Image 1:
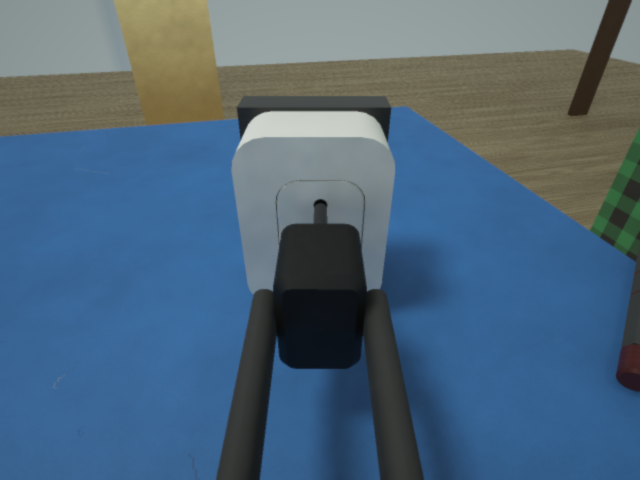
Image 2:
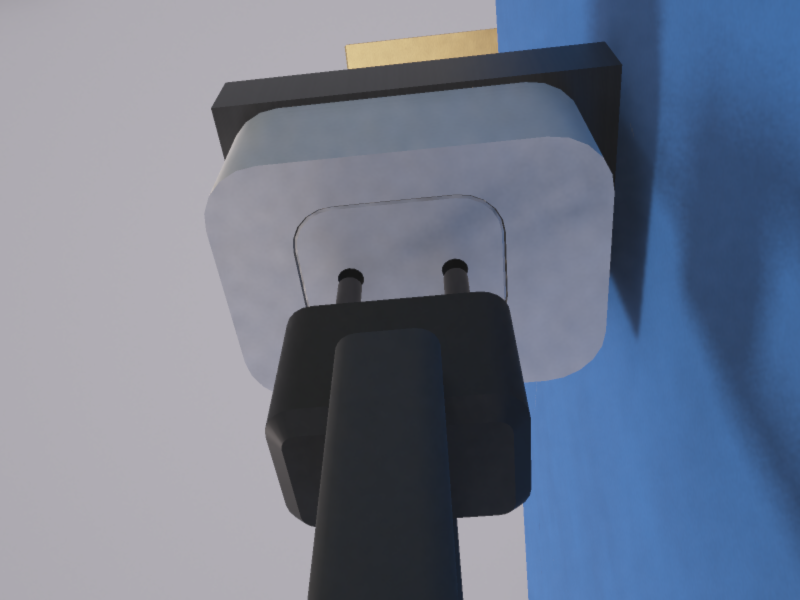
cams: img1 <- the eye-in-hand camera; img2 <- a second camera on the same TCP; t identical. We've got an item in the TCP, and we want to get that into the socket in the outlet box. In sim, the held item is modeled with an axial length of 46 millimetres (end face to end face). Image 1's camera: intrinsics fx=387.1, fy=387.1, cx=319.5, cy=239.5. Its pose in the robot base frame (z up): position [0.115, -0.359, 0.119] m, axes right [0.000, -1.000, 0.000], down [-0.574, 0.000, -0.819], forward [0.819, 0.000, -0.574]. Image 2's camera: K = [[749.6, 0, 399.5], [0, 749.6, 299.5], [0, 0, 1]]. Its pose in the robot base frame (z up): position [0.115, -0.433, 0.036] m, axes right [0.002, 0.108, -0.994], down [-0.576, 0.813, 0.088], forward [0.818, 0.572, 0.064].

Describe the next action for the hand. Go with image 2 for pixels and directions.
It's lined up and straight, so slide it straight in.
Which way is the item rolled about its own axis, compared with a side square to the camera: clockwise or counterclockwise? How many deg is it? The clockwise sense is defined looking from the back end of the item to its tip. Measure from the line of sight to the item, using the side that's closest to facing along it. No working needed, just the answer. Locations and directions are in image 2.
Counterclockwise, 6°
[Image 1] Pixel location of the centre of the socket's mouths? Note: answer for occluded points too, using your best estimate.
[320, 228]
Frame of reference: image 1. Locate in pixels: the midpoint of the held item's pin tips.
[320, 232]
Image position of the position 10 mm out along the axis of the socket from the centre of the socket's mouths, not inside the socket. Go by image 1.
[320, 245]
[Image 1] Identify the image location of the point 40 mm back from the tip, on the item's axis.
[319, 316]
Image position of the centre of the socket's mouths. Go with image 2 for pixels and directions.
[402, 274]
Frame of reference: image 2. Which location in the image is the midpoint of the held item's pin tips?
[402, 281]
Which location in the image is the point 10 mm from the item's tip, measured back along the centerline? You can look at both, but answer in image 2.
[402, 314]
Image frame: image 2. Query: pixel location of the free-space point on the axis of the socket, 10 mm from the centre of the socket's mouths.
[402, 306]
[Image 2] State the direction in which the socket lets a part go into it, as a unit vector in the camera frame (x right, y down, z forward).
[0.00, -0.58, 0.82]
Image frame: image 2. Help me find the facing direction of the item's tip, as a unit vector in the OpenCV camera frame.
[0.00, -0.58, 0.81]
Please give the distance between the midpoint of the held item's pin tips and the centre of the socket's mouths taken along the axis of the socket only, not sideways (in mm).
2.2 mm
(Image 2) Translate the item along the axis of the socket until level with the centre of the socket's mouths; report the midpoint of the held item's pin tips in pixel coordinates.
[402, 274]
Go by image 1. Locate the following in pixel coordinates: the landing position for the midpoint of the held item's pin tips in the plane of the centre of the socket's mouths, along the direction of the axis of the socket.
[320, 228]
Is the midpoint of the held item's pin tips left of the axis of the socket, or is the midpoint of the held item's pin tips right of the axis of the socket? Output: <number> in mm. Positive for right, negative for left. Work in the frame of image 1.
0.0
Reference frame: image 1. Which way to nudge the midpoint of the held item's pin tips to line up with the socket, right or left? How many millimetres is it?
0.0 mm
